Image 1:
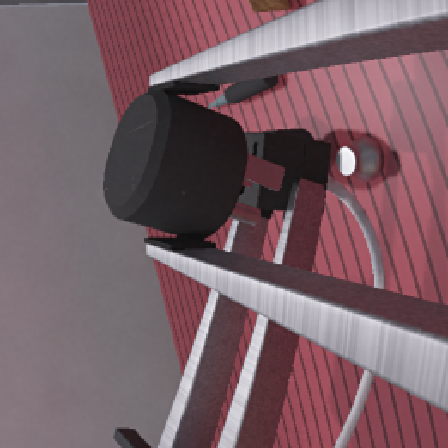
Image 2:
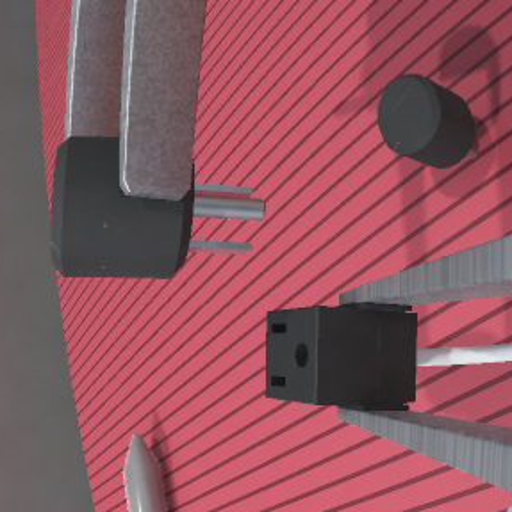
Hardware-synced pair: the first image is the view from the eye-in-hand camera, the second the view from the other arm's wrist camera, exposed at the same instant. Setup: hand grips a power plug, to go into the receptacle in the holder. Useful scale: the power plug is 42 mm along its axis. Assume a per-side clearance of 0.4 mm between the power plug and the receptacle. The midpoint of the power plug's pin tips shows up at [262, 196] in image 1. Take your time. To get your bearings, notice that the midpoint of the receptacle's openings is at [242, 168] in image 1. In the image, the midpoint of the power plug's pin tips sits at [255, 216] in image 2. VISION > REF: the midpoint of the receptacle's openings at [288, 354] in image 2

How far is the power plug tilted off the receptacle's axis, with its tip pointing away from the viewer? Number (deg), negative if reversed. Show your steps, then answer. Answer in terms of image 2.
If it were straight, the power plug would be seen about 65° from end-on
It's seen about 76° from end-on
Its back end leans 76 - 65 = 11° away from the viewer, so its tip points toward the viewer
Answer: -11
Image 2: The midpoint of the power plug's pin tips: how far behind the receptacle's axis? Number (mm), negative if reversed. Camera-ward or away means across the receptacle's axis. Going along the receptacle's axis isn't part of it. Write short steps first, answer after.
Image 2: tip at [255, 216], receptacle at [288, 354]
Image 1: tip at [262, 196], receptacle at [242, 168]
Let g be the gap along the axis, d the offset away from image 2's camera, and s the offset downward in image 2
s ≈ -30.4 mm
In image 2 it looks 7.5 mm out along the axis: 0.87 g + 0.49 d + 0.06 s = 7.5
In image 1 it looks 6.9 mm across the axis (down is positive): -0.99 d - 0.11 s = 6.9
Solving: g = 12.7 mm, d = -3.6 mm
Answer: -3.6
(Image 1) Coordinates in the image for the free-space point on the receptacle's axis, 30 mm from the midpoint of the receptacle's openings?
[160, 159]
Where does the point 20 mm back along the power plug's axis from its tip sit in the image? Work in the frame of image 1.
[203, 175]
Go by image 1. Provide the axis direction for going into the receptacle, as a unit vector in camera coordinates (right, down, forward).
[0.93, 0.05, 0.37]
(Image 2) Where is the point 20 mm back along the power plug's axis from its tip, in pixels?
[162, 210]
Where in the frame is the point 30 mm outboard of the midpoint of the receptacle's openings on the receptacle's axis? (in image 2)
[164, 353]
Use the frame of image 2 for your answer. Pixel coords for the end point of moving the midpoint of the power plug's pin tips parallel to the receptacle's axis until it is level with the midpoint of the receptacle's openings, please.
[306, 223]
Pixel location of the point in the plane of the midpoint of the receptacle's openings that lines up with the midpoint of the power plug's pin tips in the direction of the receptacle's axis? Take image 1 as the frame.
[297, 199]
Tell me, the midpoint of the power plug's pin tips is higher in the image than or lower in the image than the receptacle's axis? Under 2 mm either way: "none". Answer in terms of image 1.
lower
